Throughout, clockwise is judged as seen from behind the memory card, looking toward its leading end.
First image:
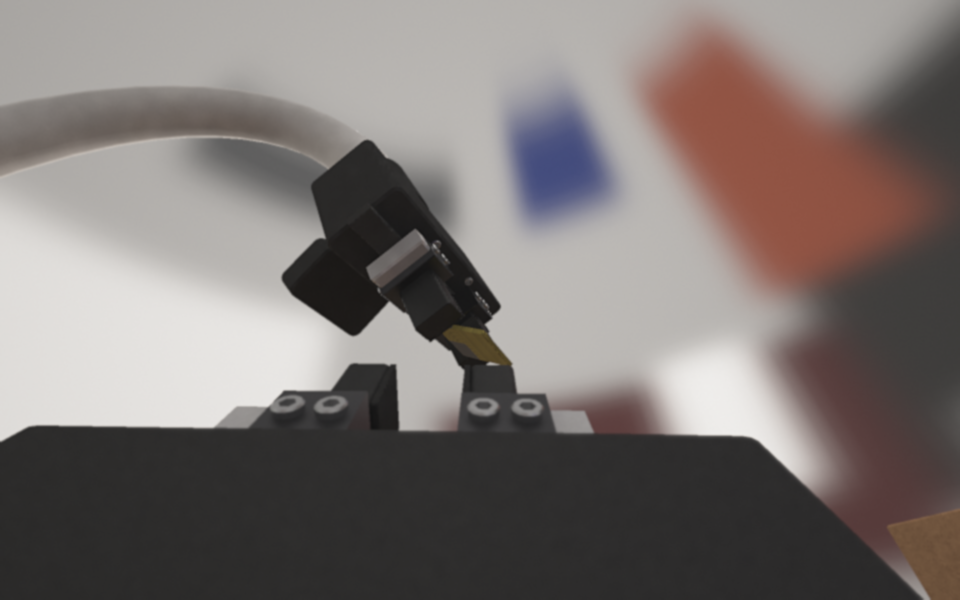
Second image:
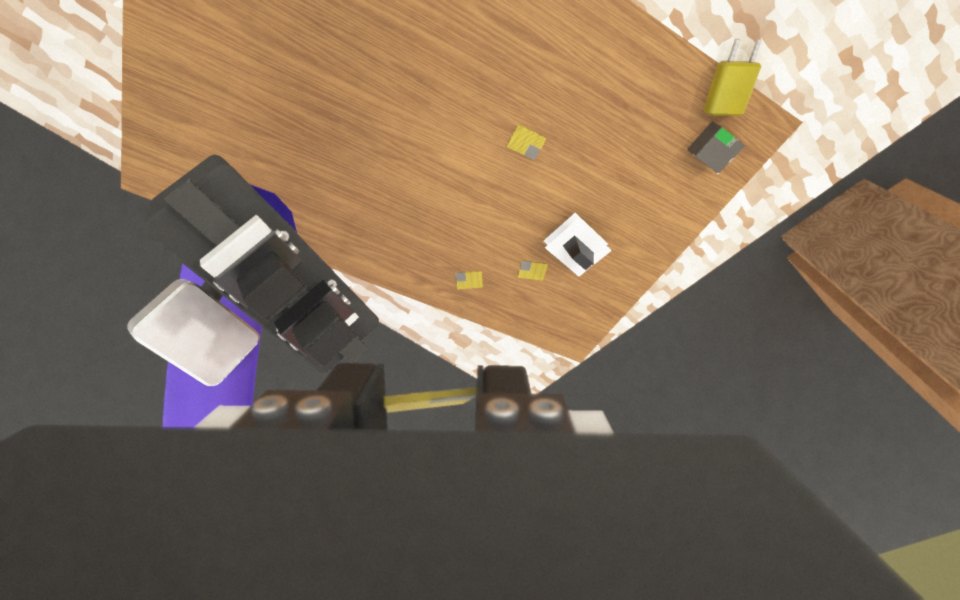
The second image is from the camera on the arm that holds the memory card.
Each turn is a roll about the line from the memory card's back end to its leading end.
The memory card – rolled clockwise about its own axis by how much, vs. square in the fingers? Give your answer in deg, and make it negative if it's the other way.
-8
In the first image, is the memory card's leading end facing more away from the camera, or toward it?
Toward
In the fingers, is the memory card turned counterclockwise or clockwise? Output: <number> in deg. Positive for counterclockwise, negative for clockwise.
8
